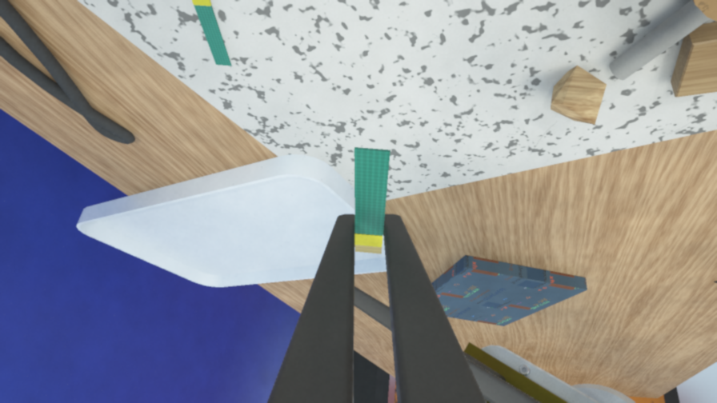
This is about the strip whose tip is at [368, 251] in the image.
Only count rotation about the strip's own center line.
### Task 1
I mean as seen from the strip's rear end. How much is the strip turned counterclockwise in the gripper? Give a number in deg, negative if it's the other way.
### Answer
-6
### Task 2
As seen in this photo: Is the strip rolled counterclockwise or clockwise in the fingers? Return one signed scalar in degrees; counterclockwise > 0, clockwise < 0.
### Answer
-6
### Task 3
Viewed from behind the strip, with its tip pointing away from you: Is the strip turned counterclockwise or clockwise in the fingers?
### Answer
clockwise
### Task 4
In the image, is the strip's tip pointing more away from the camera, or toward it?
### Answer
away
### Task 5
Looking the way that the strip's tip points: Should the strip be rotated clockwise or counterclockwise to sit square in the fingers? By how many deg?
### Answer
6° counterclockwise
